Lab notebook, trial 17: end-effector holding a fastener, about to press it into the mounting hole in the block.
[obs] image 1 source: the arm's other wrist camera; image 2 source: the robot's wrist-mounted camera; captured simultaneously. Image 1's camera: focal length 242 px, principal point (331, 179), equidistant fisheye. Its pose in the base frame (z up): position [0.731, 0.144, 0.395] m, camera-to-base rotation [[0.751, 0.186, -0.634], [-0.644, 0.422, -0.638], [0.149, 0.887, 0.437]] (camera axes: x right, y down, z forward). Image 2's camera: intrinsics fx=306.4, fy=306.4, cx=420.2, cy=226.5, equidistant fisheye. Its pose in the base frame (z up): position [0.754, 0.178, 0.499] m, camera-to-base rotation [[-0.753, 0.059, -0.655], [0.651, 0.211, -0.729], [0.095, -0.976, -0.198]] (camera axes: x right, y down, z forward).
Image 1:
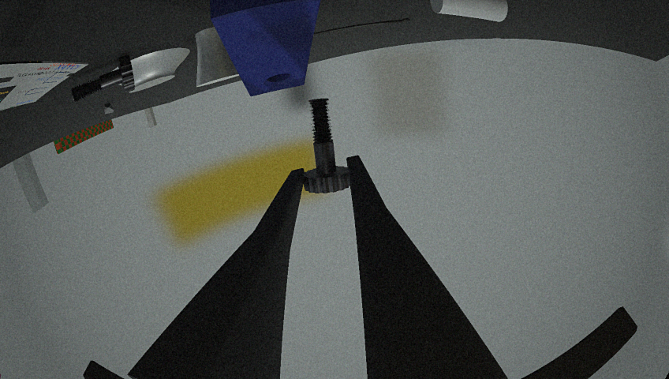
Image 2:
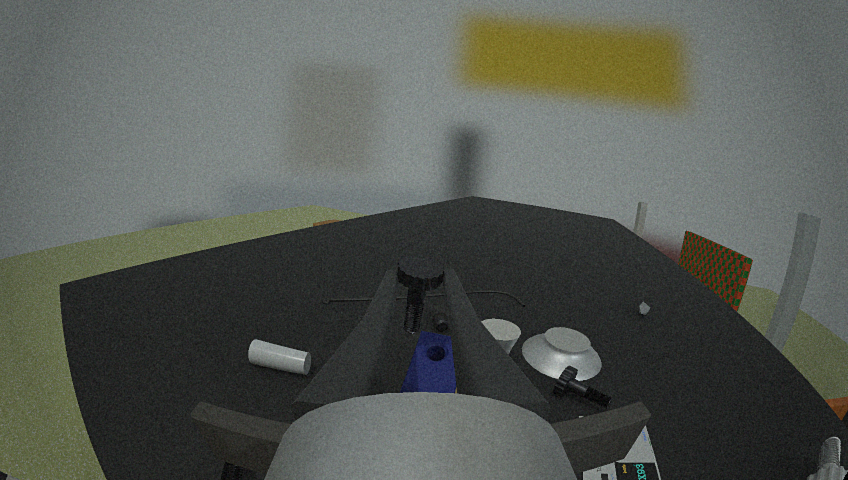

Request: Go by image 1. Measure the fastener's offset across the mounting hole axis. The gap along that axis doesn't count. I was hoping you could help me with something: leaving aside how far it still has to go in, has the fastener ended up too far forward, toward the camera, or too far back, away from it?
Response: back
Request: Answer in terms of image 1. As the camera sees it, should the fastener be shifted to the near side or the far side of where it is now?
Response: the near side
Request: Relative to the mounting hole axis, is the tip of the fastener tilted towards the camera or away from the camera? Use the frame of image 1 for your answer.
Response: Towards
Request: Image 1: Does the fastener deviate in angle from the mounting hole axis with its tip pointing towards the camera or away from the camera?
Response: Towards
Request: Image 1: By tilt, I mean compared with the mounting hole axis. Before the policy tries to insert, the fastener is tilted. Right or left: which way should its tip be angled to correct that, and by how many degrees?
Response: Left, 6 degrees
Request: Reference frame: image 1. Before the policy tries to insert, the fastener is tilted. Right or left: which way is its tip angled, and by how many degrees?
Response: Right, 6 degrees
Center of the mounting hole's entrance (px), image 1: (279, 80)
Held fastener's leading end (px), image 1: (318, 99)
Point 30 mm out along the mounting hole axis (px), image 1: (293, 143)
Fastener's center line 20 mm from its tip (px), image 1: (323, 141)
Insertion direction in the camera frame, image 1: [-0.23, -0.97, -0.07]
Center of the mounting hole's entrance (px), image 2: (436, 351)
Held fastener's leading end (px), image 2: (411, 328)
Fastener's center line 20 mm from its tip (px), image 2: (415, 301)
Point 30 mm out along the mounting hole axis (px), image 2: (438, 319)
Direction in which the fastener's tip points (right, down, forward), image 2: [-0.14, 0.92, 0.38]
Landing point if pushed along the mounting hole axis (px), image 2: (411, 339)
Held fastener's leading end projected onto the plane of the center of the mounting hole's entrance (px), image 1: (313, 77)
